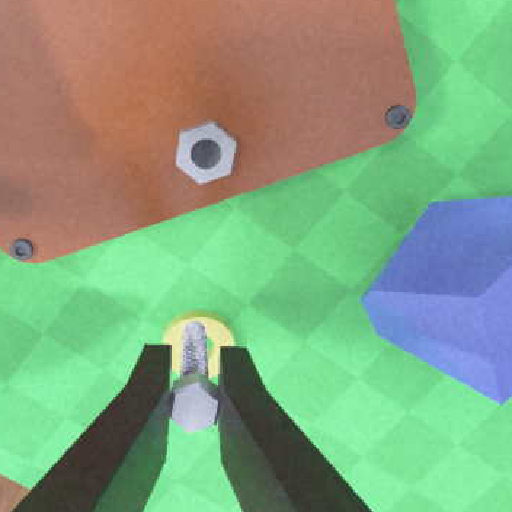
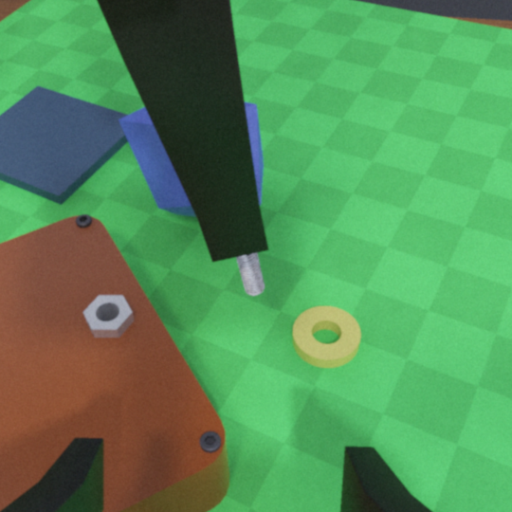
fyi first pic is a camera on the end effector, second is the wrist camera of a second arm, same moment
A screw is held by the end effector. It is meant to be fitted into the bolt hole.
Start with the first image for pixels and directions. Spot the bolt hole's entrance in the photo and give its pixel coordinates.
(205, 154)
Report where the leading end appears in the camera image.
(194, 331)
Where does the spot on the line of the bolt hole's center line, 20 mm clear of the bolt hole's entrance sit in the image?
(210, 178)
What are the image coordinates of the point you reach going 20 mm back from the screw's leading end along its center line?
(194, 368)
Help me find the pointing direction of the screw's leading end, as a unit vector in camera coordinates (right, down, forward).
[0.02, -0.20, 0.98]
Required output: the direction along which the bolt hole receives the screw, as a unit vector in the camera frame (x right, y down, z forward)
[-0.01, -0.33, 0.94]
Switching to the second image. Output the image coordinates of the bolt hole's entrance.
(107, 312)
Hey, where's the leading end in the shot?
(254, 288)
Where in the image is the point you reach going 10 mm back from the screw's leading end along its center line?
(249, 266)
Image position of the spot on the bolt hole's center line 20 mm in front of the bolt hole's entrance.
(94, 266)
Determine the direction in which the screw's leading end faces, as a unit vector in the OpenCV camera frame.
[0.20, 0.59, 0.78]
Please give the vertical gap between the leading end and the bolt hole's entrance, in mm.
4.7
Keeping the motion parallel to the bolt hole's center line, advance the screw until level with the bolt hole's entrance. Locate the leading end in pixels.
(255, 298)
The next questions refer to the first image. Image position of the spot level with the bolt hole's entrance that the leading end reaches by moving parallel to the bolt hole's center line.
(193, 322)
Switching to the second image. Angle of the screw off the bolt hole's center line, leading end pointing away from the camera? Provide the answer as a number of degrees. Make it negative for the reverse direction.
2
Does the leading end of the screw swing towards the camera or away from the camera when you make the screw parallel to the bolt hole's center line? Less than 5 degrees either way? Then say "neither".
neither
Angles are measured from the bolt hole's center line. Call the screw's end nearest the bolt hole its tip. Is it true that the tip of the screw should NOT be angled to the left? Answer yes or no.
no
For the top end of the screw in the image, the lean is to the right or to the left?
left
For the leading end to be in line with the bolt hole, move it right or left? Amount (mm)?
43.9 mm left
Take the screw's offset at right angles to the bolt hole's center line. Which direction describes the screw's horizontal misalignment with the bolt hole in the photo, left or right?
Right
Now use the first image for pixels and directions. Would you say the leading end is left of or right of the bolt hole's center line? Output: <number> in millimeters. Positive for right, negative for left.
-7.0
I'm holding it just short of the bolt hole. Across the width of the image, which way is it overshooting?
To the left.
